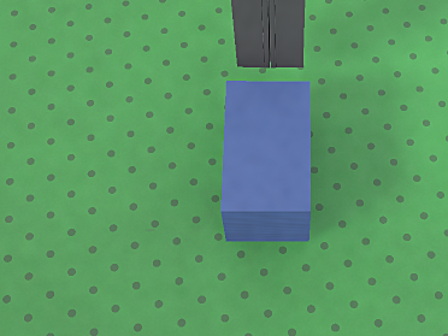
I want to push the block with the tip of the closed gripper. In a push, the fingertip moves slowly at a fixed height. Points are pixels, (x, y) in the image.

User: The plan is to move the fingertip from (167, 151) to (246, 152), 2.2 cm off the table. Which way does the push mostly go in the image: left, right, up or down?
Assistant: right

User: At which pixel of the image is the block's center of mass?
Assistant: (267, 161)

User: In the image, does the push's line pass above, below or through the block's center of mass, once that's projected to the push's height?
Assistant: Through it

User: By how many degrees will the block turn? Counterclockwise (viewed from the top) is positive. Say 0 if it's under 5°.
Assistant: 0
